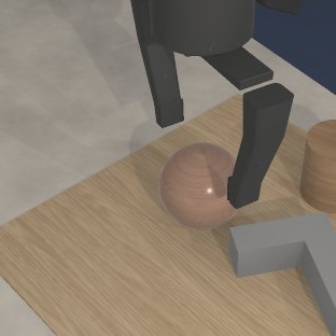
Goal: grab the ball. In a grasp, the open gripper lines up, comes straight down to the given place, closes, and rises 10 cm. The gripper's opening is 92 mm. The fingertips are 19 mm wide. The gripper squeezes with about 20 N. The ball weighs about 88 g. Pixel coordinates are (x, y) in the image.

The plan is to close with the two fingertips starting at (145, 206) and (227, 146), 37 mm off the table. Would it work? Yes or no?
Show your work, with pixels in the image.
Way in: clear.
The fingers overlap it by 28 mm from their tips.
Width at the pads: 63 mm
Once gripped, the pads press on it about 10° from head-on.
Weight: about 88 g
Center of mass: (202, 186), 12 mm horizontally from the middle of where it's gripped
The pads can hold that.
Answer: Yes
